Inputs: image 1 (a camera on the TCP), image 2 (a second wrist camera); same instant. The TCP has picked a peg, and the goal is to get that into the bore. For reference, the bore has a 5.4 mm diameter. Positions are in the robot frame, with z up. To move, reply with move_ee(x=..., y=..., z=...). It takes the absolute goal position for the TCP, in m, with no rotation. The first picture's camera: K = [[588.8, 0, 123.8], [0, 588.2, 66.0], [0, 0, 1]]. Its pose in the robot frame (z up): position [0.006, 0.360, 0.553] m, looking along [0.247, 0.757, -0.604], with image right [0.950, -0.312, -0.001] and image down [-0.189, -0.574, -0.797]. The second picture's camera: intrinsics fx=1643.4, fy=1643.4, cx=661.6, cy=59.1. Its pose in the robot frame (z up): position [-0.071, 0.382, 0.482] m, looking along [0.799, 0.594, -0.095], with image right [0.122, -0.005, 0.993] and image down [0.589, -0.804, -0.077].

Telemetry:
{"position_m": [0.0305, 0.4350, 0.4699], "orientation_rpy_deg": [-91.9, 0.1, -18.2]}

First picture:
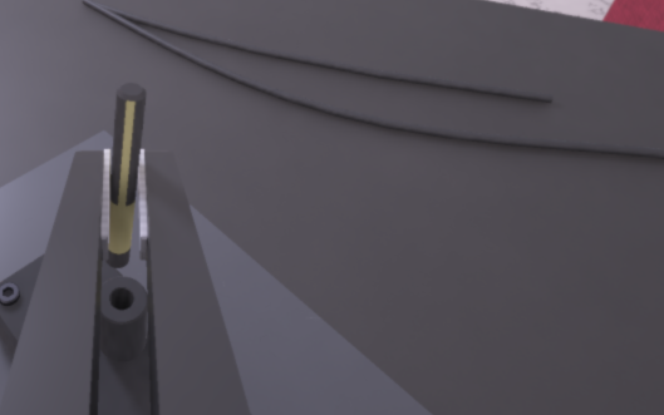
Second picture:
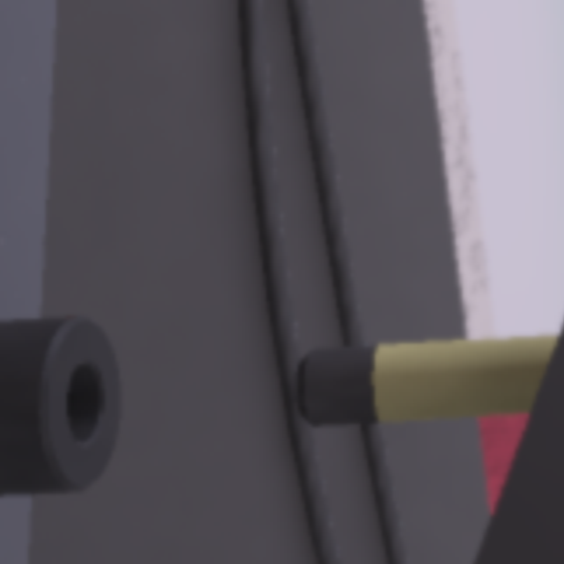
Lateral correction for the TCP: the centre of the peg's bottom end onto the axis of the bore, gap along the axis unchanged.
move_ee(x=0.0316, y=0.4355, z=0.4699)
